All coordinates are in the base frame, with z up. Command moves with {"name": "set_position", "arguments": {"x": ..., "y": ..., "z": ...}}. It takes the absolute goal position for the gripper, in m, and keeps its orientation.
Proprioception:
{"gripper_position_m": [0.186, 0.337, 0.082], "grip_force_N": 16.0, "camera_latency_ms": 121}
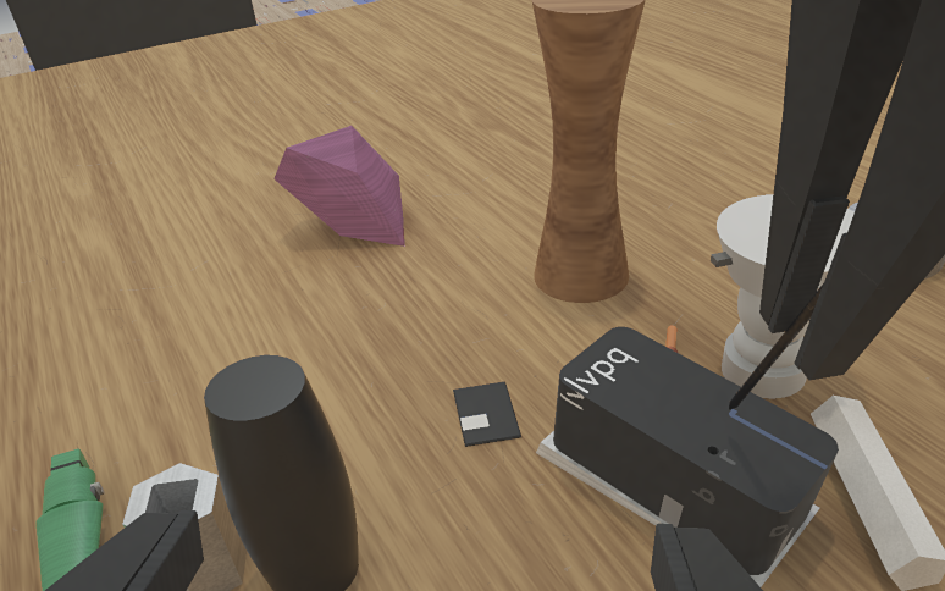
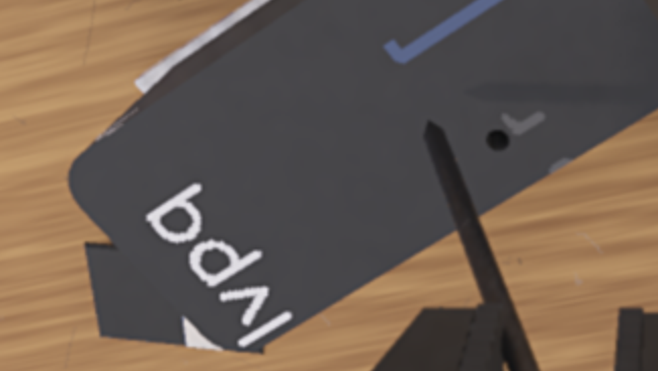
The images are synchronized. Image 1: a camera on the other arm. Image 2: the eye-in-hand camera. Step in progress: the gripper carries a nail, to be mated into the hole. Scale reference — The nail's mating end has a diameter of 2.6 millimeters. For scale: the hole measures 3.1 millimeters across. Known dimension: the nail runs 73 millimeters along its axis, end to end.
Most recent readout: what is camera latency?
121 ms
